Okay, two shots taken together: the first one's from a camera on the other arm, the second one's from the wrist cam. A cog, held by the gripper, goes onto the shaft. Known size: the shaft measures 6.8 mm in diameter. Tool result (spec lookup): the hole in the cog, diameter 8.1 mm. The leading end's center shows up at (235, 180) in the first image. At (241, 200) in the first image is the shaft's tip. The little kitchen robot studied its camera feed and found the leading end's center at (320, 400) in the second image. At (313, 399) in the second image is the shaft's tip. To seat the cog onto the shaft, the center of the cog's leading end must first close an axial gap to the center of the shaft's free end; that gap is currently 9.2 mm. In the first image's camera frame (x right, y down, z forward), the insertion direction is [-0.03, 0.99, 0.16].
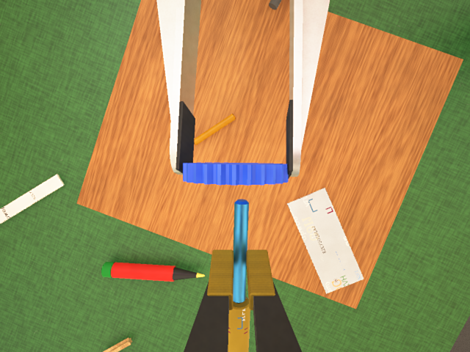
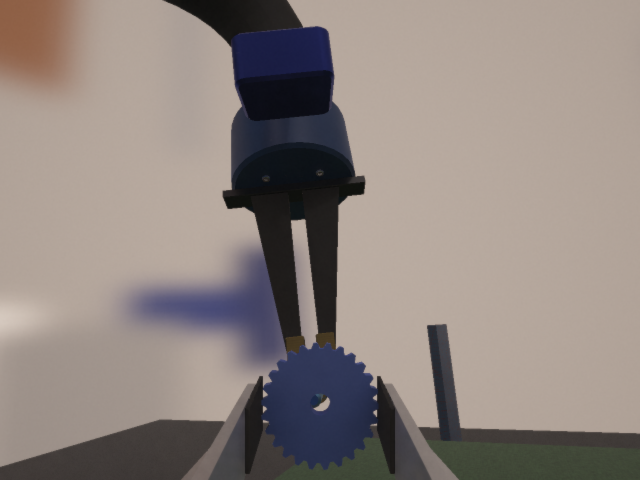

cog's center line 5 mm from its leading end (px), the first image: (235, 169)
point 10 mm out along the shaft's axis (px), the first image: (242, 179)
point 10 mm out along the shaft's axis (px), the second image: (312, 401)
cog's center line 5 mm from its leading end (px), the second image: (320, 403)
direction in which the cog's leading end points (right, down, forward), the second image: [0.00, 0.21, 0.98]
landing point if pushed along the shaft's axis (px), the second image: (320, 399)
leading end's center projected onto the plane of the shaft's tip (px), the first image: (234, 200)

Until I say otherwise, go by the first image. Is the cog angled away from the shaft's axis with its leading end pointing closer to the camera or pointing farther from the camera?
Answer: closer

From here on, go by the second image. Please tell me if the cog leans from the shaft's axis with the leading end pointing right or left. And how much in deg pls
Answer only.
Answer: 2 degrees left

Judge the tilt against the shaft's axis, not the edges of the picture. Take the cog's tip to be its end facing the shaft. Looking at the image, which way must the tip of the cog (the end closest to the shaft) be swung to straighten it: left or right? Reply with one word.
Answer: right
